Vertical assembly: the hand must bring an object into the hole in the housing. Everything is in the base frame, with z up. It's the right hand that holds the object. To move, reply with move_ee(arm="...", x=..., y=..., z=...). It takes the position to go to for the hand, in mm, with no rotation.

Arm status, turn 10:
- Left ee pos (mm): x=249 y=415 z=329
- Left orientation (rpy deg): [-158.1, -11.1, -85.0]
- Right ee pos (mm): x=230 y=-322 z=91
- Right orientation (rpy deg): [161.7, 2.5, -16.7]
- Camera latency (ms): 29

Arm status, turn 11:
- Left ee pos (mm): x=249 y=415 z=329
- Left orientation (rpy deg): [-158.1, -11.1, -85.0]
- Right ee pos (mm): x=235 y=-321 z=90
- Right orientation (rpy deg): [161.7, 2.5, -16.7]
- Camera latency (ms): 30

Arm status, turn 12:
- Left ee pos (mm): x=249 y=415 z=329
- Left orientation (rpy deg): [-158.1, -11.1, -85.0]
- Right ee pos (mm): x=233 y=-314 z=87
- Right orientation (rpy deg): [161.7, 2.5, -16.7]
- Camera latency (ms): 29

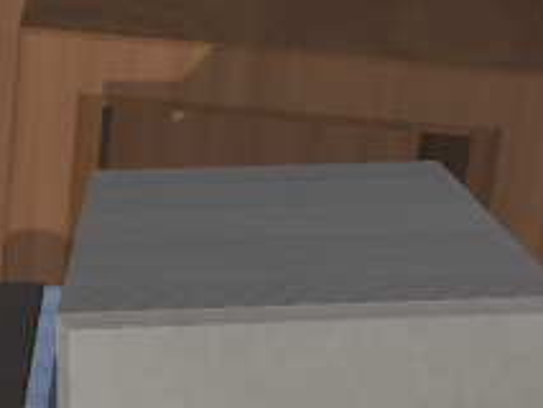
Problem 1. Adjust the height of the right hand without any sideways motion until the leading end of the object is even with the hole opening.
move_ee(arm="right", x=233, y=-314, z=81)
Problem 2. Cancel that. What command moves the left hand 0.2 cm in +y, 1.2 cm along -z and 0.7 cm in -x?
move_ee(arm="left", x=242, y=417, z=317)
